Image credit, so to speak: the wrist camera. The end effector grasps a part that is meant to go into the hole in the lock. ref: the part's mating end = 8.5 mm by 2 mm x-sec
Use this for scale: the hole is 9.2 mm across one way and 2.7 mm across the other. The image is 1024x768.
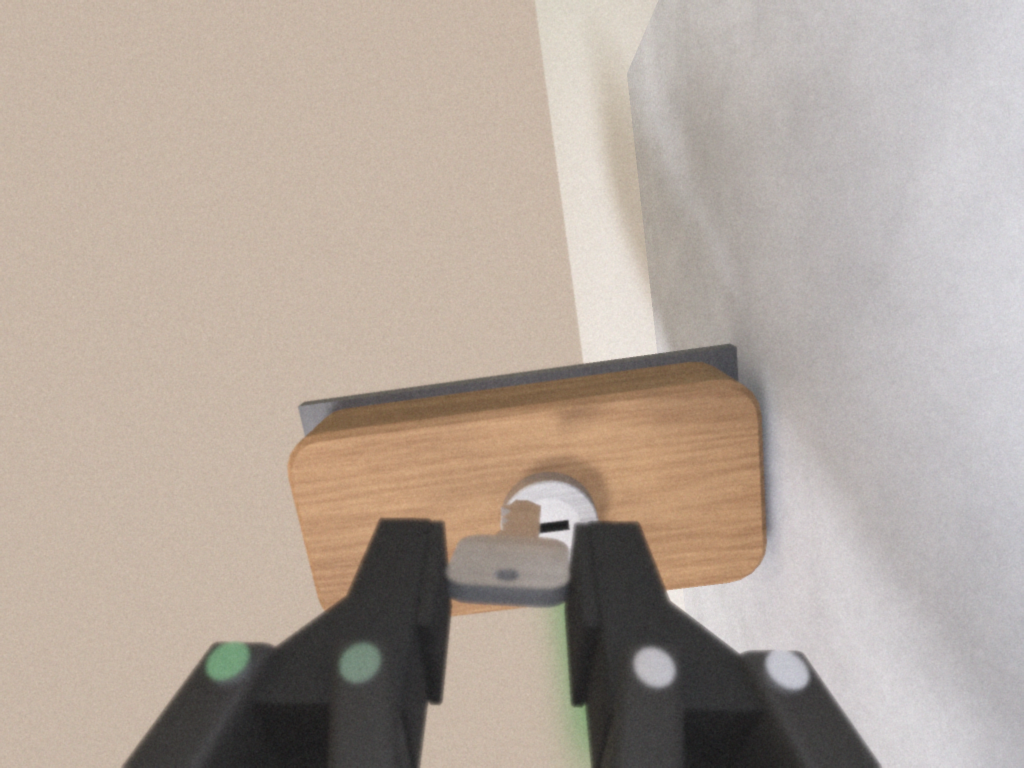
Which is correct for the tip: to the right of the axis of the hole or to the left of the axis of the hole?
Left
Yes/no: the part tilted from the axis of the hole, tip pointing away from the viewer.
Yes
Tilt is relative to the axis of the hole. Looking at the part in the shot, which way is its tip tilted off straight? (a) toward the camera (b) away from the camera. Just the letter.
b
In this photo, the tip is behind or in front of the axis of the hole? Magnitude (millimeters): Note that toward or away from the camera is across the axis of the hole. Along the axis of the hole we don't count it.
11.1 mm in front
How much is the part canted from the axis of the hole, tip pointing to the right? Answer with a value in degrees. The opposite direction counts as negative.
4
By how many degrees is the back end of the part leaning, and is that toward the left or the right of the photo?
4°, toward the left.
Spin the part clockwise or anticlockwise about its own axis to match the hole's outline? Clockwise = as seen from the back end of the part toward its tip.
Anticlockwise
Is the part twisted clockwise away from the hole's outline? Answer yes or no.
Yes
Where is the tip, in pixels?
[521, 504]
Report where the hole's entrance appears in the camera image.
[549, 527]
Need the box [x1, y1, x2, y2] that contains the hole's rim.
[529, 519, 569, 534]
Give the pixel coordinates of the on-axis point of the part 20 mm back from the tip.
[514, 542]
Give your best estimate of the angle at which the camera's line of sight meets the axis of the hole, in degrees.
27
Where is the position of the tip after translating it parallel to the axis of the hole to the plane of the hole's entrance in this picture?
[521, 485]
